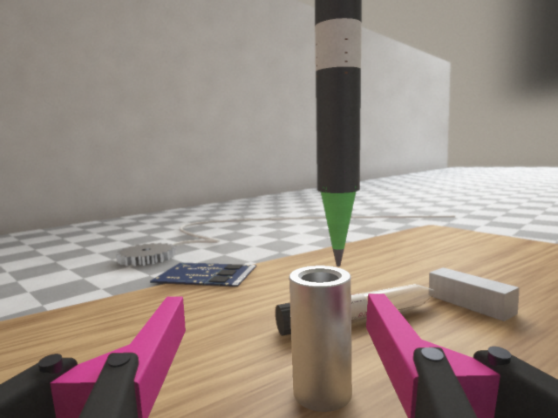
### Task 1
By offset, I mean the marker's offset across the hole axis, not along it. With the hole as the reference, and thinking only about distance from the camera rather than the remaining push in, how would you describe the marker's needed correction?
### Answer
Further from the camera

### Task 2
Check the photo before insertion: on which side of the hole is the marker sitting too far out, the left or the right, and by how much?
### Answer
The right, 6 mm

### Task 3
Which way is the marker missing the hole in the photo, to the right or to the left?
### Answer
It's missing it to the right.

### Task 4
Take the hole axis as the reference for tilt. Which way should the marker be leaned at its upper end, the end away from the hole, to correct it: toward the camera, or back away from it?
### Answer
Back away from it

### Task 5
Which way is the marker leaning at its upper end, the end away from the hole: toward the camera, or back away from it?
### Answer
Toward the camera

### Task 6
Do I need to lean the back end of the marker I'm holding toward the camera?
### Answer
No.
